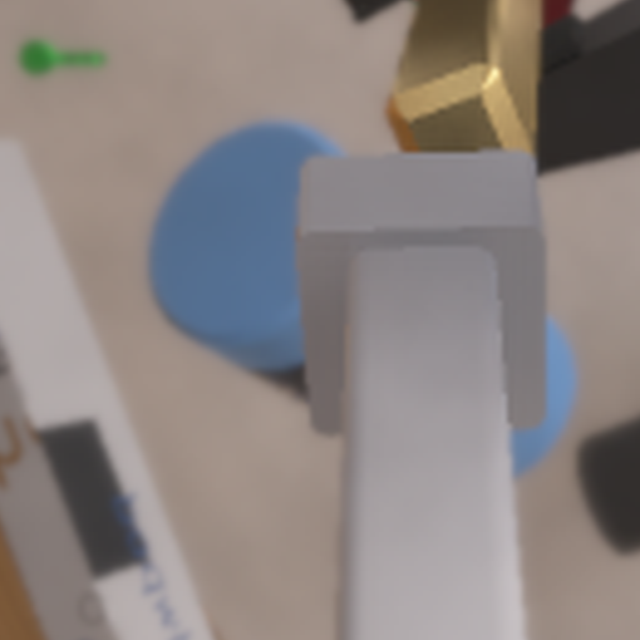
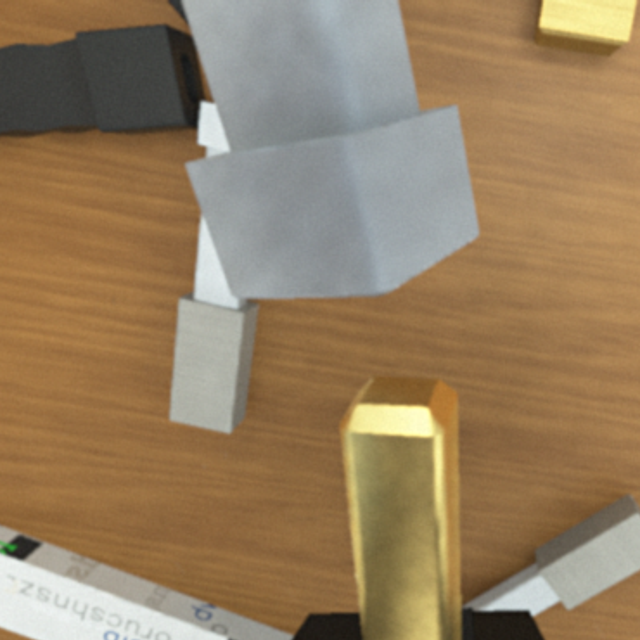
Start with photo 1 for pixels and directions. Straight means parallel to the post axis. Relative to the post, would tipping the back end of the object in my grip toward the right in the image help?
No
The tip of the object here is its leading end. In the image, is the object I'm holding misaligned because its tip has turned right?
No
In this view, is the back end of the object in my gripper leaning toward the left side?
No
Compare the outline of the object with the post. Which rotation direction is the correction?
Counterclockwise
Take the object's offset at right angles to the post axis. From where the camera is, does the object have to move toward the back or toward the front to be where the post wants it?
front
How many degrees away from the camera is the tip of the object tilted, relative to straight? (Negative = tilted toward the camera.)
-8°
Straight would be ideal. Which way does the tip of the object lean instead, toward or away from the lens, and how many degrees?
Toward the lens, 8°
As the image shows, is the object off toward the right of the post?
No
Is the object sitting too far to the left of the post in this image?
Yes
